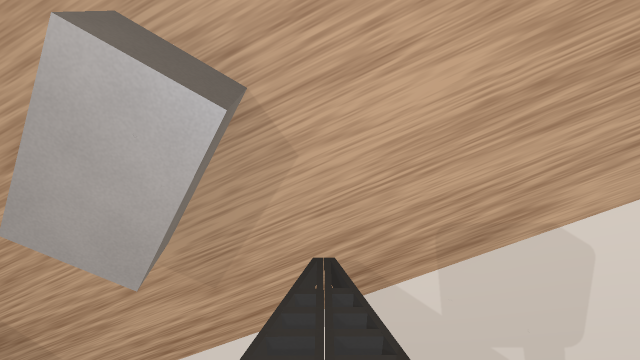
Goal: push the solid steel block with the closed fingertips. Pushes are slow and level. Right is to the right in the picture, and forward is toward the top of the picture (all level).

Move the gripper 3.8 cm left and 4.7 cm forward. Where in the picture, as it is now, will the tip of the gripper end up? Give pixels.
[167, 117]

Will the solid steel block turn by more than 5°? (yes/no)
yes

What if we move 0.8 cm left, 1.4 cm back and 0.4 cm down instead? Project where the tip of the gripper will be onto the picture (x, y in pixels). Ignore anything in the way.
[299, 290]
